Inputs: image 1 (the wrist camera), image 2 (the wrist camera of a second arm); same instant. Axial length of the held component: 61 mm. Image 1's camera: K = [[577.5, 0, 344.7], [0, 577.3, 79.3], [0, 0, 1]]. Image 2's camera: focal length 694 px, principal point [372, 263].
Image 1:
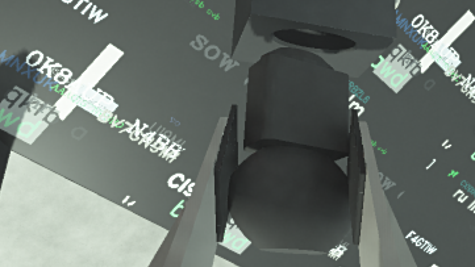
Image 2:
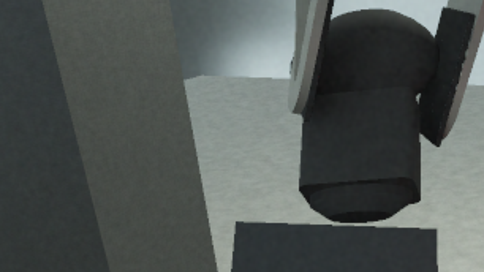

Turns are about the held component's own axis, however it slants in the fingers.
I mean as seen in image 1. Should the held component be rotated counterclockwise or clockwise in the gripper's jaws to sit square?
counterclockwise

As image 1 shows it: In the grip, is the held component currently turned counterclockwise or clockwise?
clockwise

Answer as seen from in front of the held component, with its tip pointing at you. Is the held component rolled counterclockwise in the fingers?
yes

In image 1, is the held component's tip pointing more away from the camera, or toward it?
away

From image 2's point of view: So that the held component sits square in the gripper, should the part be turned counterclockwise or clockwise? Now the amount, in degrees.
30.1° clockwise
